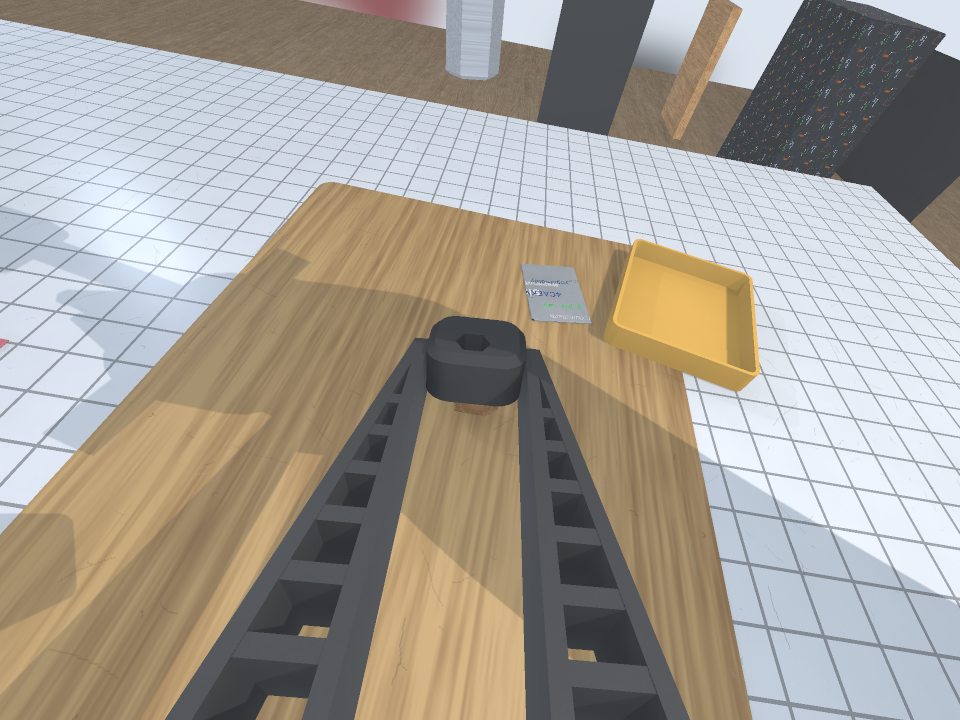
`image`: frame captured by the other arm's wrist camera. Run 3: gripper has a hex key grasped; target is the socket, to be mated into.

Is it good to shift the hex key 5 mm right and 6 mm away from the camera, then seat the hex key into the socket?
Not yet. Swing the hex key's back end 10° away from the camera, pivoting on its tip. Roll it 9° clockwise, as seen from its back end. Then make that move, and push it straight in.
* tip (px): (472, 74)
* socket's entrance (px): (473, 341)
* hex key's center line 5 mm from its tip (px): (473, 40)
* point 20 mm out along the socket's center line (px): (479, 275)
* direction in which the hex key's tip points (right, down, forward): [-0.07, 0.69, 0.72]
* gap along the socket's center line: 61 mm
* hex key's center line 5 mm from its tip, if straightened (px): (474, 39)
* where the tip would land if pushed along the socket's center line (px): (455, 351)
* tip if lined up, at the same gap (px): (497, 77)
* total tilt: 10°
